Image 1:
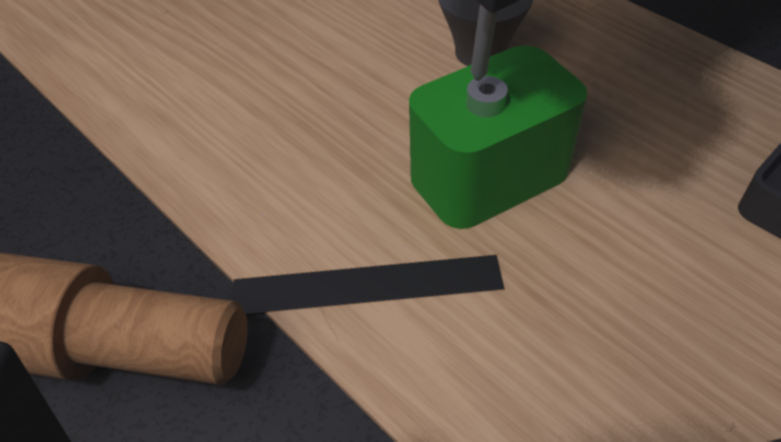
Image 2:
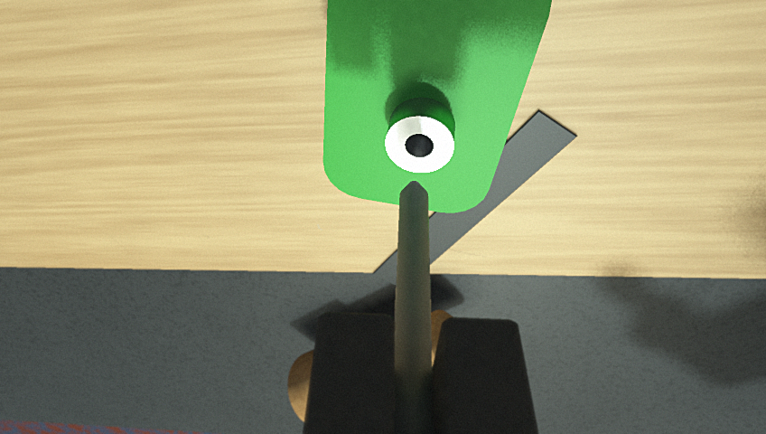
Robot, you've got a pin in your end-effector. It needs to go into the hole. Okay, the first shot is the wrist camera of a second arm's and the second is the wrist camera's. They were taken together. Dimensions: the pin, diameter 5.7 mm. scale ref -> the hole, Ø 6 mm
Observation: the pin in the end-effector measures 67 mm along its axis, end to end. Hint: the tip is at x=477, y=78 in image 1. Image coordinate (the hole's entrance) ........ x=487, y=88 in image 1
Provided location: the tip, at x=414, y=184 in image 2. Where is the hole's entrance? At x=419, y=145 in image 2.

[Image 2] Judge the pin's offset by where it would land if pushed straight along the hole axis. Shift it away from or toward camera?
Toward

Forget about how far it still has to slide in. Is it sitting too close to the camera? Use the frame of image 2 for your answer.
No

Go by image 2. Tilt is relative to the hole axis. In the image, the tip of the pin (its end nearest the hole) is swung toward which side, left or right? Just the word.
left
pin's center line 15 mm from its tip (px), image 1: x=483, y=44
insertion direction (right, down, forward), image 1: [0.04, 0.63, 0.78]
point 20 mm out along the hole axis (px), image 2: x=409, y=212
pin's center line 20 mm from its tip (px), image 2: x=413, y=260
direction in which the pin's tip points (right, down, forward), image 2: [0.05, -0.70, 0.71]
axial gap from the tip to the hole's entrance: 6.9 mm
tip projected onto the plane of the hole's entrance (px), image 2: x=416, y=164
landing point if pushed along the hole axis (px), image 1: x=476, y=94

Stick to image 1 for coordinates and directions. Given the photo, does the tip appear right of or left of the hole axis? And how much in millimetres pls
left, 3.6 mm

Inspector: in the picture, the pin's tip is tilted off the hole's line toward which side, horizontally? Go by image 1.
Left

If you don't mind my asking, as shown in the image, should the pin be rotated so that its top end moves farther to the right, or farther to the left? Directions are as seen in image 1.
Its top end should move 3.3° farther to the left.
